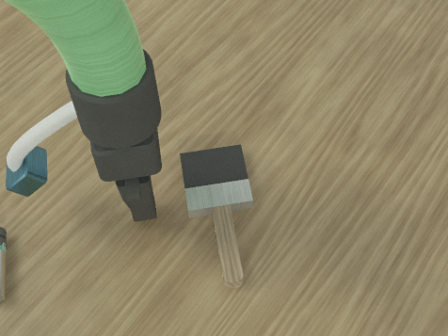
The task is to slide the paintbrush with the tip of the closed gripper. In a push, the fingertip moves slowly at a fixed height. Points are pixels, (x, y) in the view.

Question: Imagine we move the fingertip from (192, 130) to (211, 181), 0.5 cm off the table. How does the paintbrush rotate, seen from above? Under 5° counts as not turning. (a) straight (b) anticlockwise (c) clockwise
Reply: a
